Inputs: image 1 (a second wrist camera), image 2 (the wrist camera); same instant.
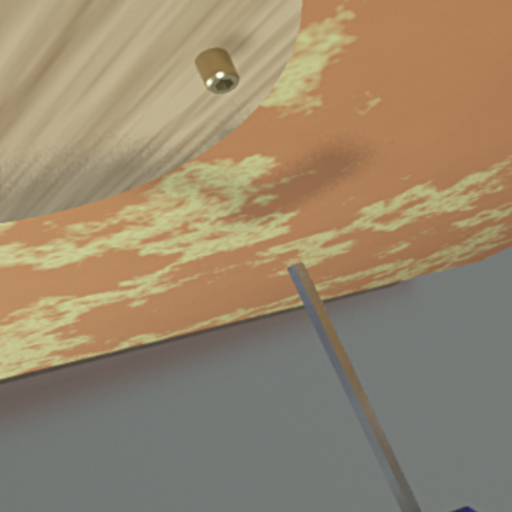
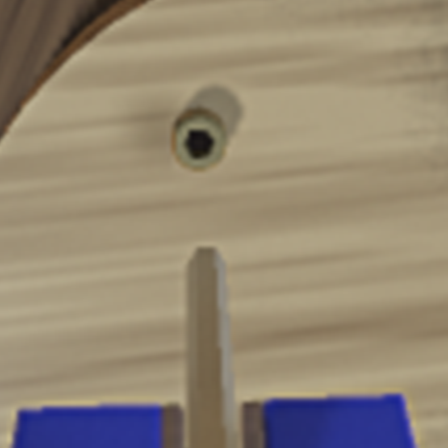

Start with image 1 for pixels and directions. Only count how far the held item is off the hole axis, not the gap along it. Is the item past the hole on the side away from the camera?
No
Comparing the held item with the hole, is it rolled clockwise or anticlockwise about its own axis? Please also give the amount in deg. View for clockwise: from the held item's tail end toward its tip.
Can't tell exactly from this view: somewhere between 27° clockwise and 4° anticlockwise. A closer look or another angle would help.
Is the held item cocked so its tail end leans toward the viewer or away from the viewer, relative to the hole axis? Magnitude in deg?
0°
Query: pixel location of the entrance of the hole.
(224, 84)
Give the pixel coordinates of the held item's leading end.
(295, 265)
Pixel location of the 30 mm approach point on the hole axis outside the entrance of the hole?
(301, 247)
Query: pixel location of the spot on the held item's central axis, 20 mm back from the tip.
(349, 379)
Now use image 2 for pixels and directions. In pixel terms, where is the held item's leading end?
(206, 263)
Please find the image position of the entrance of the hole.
(199, 144)
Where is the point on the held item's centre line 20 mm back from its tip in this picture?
(208, 337)
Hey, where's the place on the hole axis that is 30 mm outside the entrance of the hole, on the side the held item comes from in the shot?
(200, 214)
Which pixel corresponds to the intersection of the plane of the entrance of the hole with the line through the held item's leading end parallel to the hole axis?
(203, 176)
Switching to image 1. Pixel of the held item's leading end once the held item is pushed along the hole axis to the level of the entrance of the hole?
(207, 81)
